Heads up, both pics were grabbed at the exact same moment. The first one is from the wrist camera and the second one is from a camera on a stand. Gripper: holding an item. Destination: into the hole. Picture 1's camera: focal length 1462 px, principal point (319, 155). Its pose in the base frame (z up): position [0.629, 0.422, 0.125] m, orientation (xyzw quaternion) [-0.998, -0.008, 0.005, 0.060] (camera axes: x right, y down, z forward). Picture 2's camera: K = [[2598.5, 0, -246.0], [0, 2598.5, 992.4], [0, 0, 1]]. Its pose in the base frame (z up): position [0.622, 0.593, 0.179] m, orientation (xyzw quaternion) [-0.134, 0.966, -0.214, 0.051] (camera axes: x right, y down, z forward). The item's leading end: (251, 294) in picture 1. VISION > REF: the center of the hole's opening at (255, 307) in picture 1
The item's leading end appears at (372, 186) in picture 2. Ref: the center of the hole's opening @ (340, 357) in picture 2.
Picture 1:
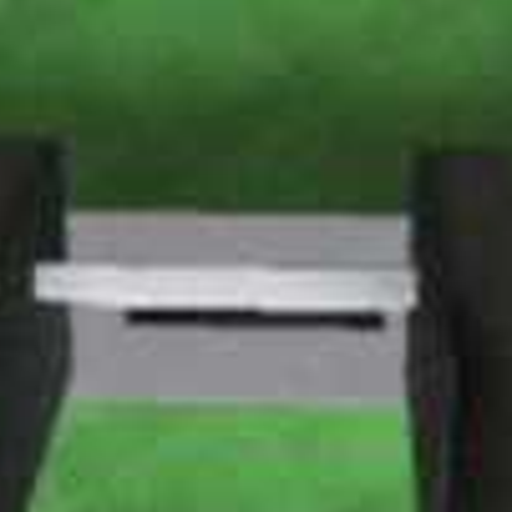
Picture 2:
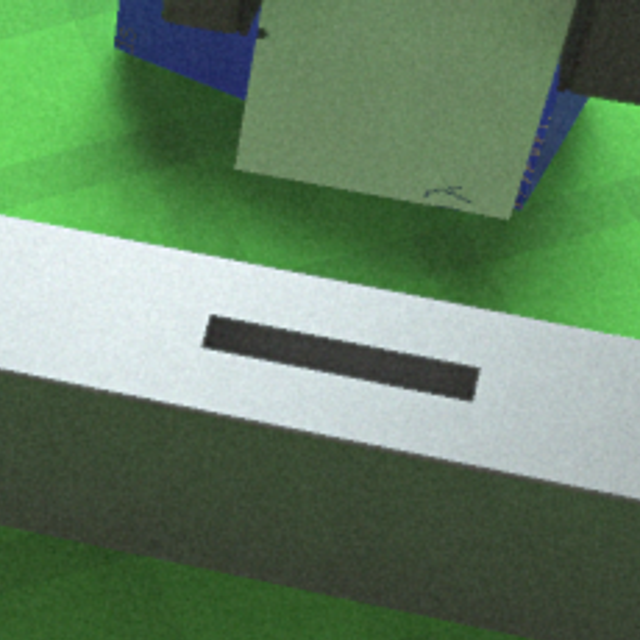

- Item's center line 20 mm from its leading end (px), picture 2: (414, 10)
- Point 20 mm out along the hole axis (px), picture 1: (243, 303)
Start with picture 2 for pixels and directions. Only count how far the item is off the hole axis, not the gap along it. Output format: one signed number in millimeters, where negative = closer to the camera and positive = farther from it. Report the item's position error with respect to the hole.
-1
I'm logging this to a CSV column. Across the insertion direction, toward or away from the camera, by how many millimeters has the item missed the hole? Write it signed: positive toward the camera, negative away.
1
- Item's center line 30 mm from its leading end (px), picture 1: (228, 283)
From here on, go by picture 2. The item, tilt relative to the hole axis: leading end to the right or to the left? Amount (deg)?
0°
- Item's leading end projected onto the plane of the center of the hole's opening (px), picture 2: (329, 361)
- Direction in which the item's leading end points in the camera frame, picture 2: [0.05, 0.43, 0.90]
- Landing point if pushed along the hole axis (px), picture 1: (263, 300)
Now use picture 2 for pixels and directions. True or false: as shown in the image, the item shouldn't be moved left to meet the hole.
True
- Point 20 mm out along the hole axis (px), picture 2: (376, 211)
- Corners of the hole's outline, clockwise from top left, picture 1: (125, 283), (386, 287), (386, 330), (123, 326)
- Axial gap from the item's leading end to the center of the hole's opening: 24 mm
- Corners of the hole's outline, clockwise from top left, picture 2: (209, 313), (480, 367), (473, 402), (200, 347)
